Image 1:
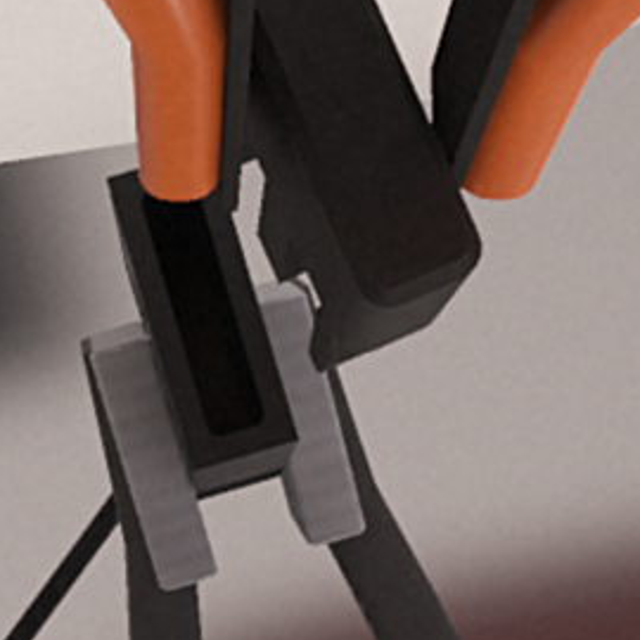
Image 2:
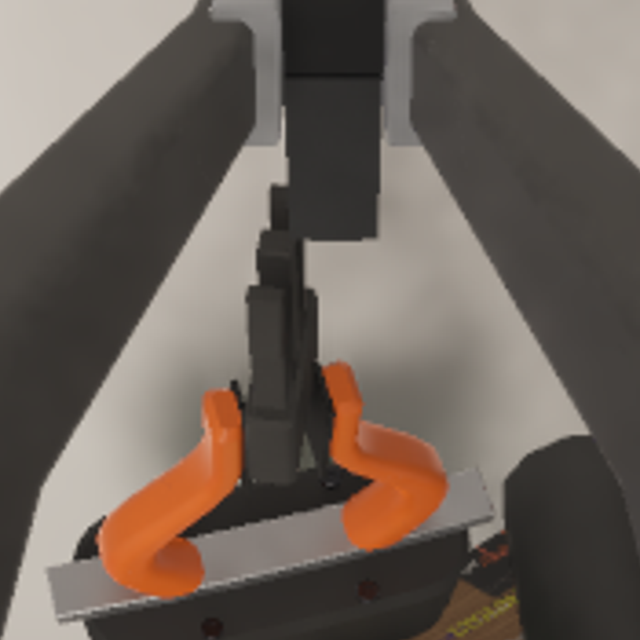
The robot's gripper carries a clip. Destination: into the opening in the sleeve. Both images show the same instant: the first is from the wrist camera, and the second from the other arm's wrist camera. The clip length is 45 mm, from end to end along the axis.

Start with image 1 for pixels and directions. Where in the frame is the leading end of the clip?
x=293, y=249

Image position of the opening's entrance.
x=202, y=308

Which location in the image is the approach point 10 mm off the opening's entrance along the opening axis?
x=202, y=287

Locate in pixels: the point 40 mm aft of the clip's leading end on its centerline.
x=331, y=95

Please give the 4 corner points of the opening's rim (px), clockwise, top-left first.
x=137, y=194, x=194, y=177, x=267, y=422, x=210, y=439

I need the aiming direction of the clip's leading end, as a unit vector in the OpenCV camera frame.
[0.01, -0.01, 1.00]

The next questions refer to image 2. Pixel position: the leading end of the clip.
x=275, y=240

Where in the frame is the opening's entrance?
x=333, y=153

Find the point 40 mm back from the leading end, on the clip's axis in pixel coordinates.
x=283, y=398

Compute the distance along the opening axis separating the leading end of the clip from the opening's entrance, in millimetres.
17.1 mm

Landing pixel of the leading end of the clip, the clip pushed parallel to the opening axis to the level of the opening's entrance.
x=271, y=156

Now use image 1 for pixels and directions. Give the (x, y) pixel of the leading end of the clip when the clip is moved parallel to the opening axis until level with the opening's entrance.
x=282, y=290

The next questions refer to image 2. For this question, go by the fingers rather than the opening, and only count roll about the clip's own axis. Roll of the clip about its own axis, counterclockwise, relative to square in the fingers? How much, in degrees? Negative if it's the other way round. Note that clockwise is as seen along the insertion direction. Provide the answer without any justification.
24

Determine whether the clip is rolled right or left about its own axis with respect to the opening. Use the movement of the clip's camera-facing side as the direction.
left

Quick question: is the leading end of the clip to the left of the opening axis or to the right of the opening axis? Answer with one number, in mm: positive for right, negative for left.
-8.3

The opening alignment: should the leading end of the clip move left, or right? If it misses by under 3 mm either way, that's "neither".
right

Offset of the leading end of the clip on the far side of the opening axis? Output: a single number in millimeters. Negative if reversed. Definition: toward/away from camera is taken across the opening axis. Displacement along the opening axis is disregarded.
-0.3

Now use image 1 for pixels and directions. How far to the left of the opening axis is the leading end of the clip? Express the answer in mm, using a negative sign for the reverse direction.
-8.1

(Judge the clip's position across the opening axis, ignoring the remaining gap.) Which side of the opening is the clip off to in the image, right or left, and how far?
Right, 8.1 mm

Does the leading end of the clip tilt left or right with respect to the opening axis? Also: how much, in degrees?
0°
